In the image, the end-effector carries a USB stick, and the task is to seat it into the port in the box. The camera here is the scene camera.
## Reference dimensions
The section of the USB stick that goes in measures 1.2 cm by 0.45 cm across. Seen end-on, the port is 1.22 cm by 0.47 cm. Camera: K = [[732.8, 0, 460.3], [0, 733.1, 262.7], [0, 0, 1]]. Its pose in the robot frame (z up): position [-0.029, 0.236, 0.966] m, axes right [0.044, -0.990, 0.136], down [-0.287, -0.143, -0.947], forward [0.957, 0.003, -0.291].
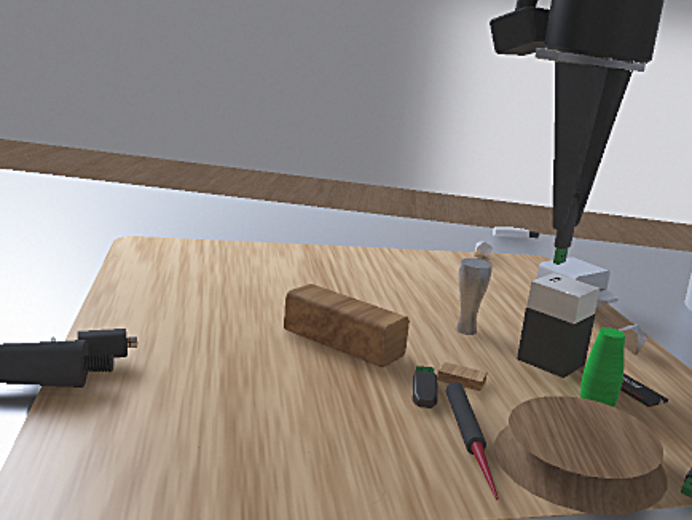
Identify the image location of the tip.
(559, 262)
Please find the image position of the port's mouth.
(555, 279)
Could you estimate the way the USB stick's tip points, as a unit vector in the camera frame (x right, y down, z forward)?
[-0.14, 0.95, 0.29]
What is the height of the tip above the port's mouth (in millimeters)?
12.3 mm
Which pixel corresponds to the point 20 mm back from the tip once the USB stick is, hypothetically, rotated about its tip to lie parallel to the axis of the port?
(564, 235)
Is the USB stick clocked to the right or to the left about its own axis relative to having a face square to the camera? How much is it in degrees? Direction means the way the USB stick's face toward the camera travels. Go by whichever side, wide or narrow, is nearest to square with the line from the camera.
Can't tell exactly from this view: somewhere between 47° left and 3° left. A closer look or another angle would help.
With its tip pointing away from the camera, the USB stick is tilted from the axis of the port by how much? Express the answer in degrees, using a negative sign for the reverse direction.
0
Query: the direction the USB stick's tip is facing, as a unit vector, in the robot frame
[0.00, 0.00, -1.00]
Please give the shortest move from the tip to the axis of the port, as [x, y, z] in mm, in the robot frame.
[-1.5, 0.5, 0.0]
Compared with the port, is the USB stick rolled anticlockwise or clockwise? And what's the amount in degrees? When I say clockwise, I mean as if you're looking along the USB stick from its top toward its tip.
Can't tell exactly from this view: probably between 16° clockwise and 28° anticlockwise. A closer look or another angle would help.
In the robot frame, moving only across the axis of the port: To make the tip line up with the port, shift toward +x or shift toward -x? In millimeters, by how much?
Can't tell exactly from this view: somewhere between 4.0 mm -x and 11.0 mm +x. I'd look again from closer, or from another side.
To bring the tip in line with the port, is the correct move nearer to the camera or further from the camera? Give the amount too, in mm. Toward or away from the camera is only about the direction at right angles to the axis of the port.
Hard to tell from this view: somewhere between 15.0 mm nearer and 1.0 mm further. A closer look or another angle would help.
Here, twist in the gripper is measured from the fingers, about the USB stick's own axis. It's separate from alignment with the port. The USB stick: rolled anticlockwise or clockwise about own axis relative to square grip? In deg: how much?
Hard to tell from this view: probably between 20° clockwise and 24° anticlockwise. I'd look again from closer, or from another side.
